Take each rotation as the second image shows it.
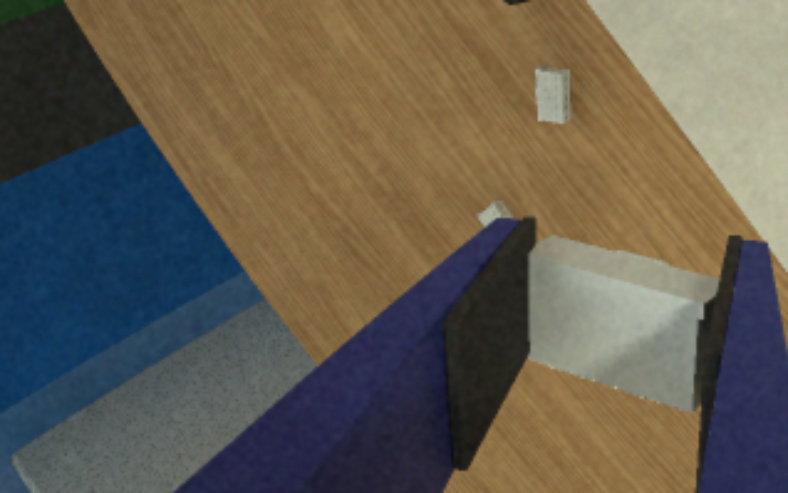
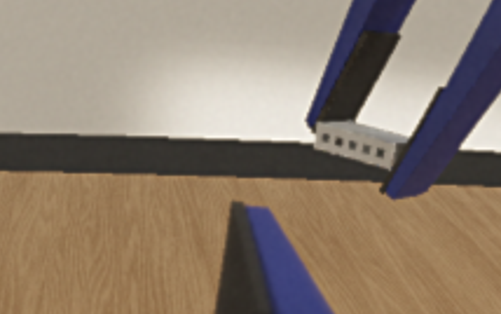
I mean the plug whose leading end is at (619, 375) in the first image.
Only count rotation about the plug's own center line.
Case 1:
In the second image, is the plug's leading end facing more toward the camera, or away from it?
Toward
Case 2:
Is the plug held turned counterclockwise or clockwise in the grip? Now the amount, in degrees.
Counterclockwise, 23°
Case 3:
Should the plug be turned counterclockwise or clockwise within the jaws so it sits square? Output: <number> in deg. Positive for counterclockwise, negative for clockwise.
-23
